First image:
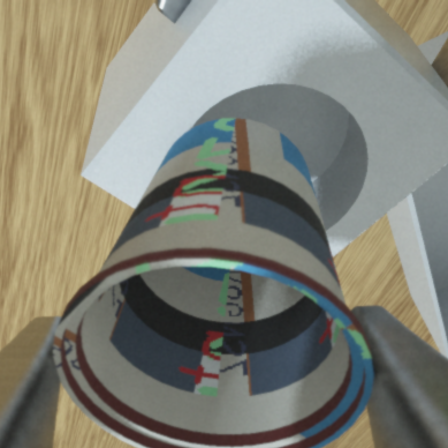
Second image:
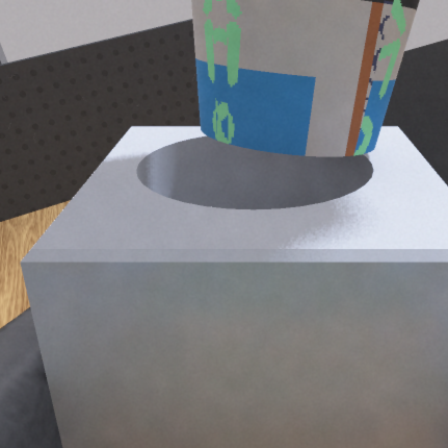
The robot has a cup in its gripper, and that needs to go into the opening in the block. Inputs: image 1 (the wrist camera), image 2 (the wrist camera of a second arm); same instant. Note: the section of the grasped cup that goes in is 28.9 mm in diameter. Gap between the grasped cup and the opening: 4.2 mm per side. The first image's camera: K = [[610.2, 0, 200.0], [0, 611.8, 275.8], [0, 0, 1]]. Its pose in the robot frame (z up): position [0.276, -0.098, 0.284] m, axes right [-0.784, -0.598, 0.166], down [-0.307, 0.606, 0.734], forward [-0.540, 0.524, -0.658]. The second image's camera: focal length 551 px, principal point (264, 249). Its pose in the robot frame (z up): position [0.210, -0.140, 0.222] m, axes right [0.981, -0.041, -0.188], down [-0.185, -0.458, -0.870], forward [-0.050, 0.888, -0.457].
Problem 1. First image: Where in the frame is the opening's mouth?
(271, 175)
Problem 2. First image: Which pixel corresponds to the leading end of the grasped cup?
(234, 187)
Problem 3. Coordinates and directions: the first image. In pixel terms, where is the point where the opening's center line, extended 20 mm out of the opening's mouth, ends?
(283, 238)
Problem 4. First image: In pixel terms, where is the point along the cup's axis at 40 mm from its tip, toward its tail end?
(214, 342)
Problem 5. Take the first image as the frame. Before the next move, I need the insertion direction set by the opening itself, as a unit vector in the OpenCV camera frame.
[-0.02, -0.66, 0.75]
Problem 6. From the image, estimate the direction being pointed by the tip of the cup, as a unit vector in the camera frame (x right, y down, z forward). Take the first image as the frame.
[0.11, -0.66, 0.74]
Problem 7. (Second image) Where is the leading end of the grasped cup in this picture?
(287, 135)
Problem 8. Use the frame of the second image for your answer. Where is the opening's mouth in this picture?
(255, 163)
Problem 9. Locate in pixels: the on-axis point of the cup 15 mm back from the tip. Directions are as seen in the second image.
(298, 39)
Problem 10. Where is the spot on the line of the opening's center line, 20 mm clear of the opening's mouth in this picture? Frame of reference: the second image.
(254, 29)
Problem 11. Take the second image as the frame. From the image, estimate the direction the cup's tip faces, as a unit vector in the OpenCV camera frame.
[-0.09, 0.92, 0.38]
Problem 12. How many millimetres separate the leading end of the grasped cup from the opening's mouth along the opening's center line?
3.1 mm
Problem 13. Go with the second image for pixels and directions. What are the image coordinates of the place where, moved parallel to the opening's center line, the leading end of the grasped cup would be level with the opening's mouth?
(287, 153)
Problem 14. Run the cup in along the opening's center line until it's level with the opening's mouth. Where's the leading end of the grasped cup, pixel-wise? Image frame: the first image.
(233, 178)
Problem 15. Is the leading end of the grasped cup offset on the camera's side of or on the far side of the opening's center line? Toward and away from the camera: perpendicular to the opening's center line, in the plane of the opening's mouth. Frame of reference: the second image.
Far side
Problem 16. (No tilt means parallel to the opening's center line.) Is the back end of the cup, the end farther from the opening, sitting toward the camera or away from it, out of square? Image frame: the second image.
Away from it
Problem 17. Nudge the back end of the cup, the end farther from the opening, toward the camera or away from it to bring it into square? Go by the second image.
Toward the camera
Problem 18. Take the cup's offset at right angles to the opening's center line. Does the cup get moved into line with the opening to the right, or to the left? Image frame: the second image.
left
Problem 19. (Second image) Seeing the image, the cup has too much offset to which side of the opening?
The right
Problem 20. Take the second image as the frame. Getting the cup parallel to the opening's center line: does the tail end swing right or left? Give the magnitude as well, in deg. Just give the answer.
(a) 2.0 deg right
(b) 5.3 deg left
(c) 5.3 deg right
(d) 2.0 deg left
b
